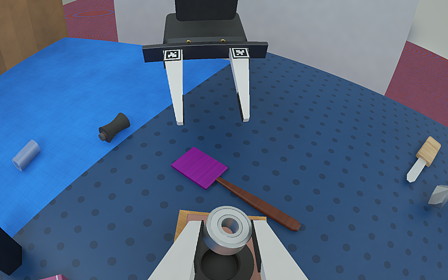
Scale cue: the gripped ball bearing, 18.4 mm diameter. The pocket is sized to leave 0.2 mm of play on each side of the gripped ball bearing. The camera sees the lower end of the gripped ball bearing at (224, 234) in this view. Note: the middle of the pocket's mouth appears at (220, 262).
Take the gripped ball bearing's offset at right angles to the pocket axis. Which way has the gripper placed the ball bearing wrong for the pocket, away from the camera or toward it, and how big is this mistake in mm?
Away from the camera, 2.2 mm.
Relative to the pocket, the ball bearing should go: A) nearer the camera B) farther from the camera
A
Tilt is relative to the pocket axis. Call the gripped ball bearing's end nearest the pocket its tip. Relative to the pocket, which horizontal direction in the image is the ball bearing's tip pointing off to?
Left
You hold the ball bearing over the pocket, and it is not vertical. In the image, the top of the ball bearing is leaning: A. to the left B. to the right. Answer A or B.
B
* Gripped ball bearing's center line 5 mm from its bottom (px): (228, 229)
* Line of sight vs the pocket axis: 20°
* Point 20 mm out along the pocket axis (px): (222, 247)
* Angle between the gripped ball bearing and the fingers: 58°
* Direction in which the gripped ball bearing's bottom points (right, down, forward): [-0.26, 0.71, 0.66]
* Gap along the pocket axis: 28.2 mm
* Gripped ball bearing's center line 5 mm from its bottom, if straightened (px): (225, 228)
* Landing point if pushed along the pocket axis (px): (220, 258)
